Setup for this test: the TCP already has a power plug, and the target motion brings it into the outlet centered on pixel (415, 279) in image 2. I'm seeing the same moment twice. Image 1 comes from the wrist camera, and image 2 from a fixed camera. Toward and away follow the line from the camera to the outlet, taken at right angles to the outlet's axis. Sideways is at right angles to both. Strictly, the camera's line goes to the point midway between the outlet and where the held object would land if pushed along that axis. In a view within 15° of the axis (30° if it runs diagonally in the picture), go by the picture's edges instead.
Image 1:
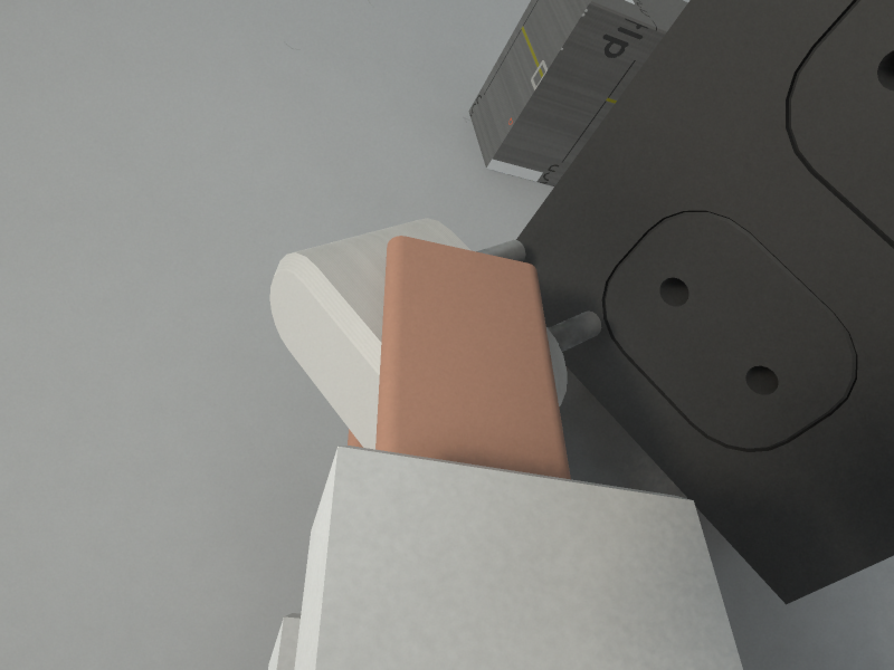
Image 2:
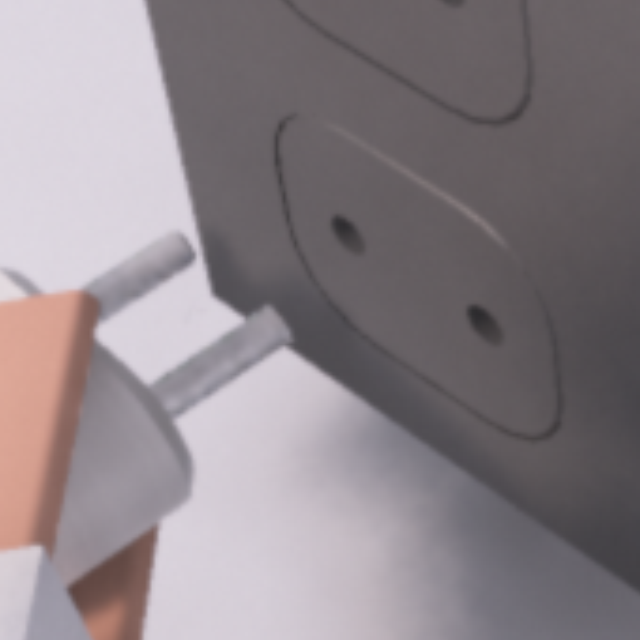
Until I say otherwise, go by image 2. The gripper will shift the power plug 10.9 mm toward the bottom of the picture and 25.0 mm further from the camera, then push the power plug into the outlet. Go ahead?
No. That move goes the wrong way. Tilt the power plug's back end 3.2° toward the bottom of the picture and 7.9° nearer to the camera, pivoting on its leading end. Roll it 9.2° clockwise, as seen from its back end. Shift the power plug 10.9 mm toward the bottom of the picture and 25.0 mm nearer to the camera. Then guide it straight in.

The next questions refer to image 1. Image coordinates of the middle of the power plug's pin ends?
(554, 285)

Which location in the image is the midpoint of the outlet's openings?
(717, 335)

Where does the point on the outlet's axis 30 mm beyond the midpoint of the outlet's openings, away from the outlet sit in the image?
(628, 416)

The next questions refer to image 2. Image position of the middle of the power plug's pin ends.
(233, 282)

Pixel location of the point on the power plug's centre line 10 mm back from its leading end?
(153, 334)

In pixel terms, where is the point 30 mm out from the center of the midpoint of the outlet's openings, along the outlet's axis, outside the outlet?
(182, 461)

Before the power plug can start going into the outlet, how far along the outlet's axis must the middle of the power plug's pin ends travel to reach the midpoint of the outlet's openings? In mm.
4.7 mm

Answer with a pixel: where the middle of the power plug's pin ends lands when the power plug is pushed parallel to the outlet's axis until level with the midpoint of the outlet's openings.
(266, 257)

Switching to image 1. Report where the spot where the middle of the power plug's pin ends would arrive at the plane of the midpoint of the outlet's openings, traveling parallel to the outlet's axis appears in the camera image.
(568, 277)

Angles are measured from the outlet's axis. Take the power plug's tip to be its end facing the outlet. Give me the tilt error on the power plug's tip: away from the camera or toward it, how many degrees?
Toward the camera, 5.3°
